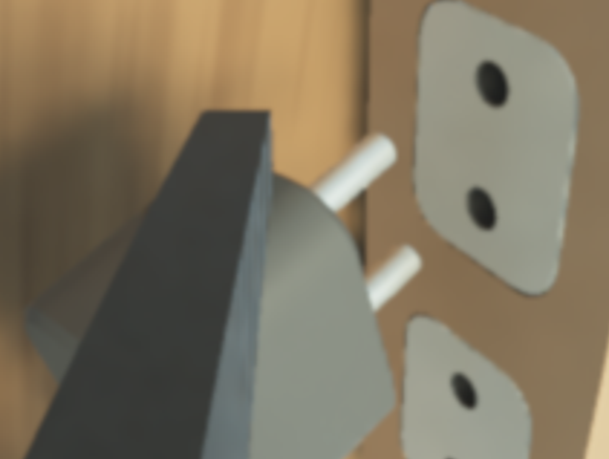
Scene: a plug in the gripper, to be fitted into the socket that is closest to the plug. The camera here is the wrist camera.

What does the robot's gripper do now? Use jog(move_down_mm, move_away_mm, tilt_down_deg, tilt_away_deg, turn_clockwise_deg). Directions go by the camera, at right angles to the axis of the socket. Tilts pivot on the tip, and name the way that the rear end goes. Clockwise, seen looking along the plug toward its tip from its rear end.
jog(-2.6, -2.1, -18, -2, 1)
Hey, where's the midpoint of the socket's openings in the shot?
[486, 148]
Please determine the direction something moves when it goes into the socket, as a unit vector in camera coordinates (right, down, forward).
[0.81, -0.38, 0.46]
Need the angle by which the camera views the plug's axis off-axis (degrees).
61 degrees
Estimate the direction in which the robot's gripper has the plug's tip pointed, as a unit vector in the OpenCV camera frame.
[0.67, -0.65, 0.36]
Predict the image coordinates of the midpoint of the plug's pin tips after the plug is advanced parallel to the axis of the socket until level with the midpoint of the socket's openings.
[484, 169]
